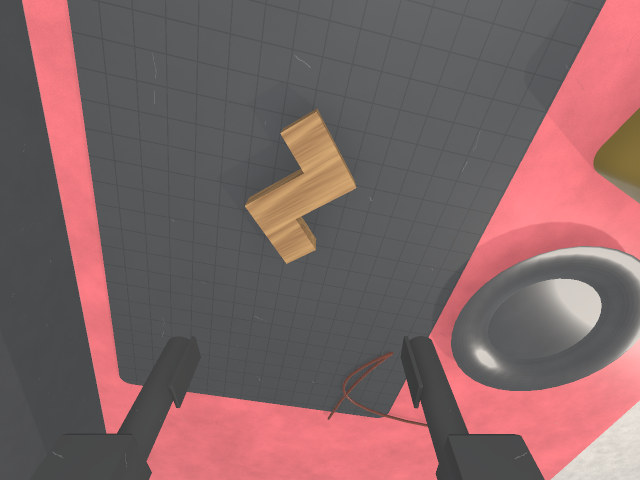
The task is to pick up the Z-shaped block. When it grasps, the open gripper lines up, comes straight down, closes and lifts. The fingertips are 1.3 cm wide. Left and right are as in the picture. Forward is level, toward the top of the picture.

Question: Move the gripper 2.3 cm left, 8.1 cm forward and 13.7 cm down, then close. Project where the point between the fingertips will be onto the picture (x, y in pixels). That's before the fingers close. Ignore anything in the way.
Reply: (275, 105)

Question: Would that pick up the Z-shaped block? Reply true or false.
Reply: false

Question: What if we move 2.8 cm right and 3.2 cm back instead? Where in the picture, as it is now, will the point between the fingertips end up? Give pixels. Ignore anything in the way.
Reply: (361, 394)

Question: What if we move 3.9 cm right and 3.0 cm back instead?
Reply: (384, 391)

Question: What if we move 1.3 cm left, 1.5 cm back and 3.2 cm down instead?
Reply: (280, 318)

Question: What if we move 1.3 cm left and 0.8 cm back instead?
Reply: (271, 359)

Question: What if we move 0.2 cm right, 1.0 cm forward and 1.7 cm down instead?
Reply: (305, 302)

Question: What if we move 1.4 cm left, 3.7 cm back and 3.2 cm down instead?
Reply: (280, 347)

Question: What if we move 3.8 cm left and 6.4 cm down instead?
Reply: (243, 263)

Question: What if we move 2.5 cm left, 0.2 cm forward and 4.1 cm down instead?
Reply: (258, 284)
